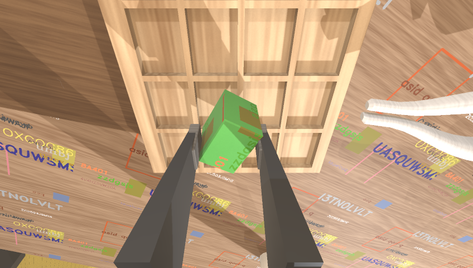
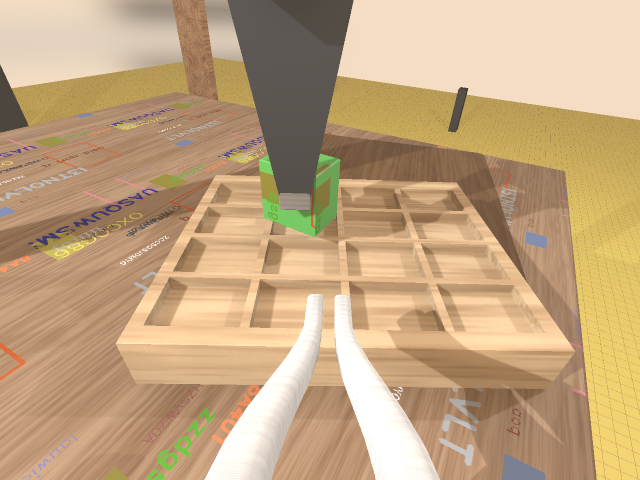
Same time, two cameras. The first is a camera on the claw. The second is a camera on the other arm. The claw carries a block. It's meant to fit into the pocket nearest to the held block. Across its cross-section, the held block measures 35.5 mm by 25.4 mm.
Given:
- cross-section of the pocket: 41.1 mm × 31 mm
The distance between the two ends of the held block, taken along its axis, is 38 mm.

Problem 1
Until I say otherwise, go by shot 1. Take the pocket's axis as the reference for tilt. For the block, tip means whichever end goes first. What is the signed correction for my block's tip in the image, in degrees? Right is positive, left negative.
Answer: 2°
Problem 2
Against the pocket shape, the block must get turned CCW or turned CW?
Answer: CCW
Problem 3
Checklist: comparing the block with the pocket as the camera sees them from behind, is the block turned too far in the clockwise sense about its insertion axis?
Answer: Yes
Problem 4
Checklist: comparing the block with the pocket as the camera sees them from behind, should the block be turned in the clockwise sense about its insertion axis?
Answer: No
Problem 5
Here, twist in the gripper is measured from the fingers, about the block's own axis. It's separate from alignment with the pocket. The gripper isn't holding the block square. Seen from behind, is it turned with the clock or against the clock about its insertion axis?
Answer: It's turned with the clock.
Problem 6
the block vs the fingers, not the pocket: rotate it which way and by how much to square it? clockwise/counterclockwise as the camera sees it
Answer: counterclockwise, 30°
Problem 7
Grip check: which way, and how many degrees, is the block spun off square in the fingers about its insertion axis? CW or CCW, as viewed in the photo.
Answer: CW 30°
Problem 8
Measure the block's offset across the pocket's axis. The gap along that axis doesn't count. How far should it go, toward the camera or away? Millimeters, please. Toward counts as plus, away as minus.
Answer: +1.4 mm
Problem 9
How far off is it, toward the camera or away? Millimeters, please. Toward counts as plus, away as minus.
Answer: -1.4 mm
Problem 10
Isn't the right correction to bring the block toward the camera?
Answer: Yes
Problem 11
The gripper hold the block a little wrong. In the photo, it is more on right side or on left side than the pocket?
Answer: Right side
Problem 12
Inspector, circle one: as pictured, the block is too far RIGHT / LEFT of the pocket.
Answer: Right
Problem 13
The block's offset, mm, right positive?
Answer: 9.4 mm
